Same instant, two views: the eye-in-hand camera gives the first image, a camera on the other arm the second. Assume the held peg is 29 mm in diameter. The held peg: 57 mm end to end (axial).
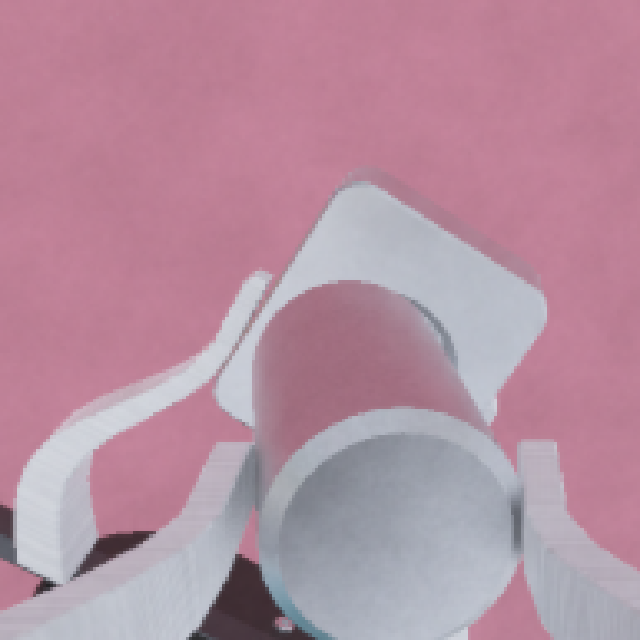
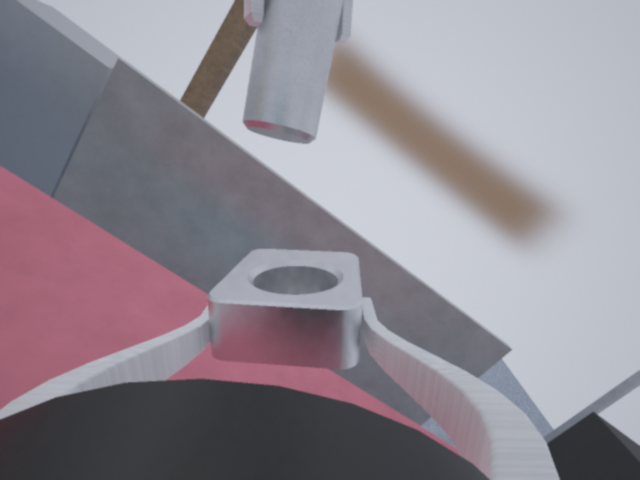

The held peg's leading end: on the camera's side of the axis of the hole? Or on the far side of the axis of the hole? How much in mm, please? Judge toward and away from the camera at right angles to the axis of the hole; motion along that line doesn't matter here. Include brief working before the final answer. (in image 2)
Image 2: leading end at [278, 136], hole at [296, 274]
Image 1: leading end at [346, 366], hole at [370, 372]
Let g be the gap along the axis, d the offset away from image 2's camera, and s the offset to the right in image 2
s ≈ -6.3 mm
In image 2 it looks 54.3 mm out along the axis: 0.93 g + 0.36 d + 0.01 s = 54.3
In image 1 it looks 0.2 mm out along the axis: 0.35 g - 0.93 d + 0.12 s = 0.2
Solving: g = 51.4 mm, d = 18.3 mm
So: far side, 18.3 mm
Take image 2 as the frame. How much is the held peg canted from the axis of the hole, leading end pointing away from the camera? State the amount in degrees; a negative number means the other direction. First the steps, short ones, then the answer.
Leading end at [278, 136]
30 mm back along its center line: [293, 55]
If it were straight, that would be at [277, 50]
The difference has a component of 1.9 px away from the camera
At about 0.81 px/mm, that's 1.9 / 0.81 = 2.3 mm
Its back end leans asin(2.3 / 30) = 4° that way, so its leading end points towards the camera
So: -4
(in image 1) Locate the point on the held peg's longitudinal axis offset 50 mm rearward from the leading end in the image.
[388, 512]
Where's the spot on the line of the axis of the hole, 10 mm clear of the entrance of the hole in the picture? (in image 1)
[366, 389]
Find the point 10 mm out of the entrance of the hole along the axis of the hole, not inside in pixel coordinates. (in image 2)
[296, 249]
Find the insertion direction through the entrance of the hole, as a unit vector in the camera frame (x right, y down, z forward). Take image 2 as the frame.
[-0.02, 0.97, 0.25]
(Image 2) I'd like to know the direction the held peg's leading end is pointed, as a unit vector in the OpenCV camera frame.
[-0.20, 0.97, 0.15]
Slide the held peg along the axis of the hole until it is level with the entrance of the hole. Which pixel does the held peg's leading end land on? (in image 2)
[280, 260]
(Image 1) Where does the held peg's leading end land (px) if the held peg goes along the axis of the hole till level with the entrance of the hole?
[374, 283]
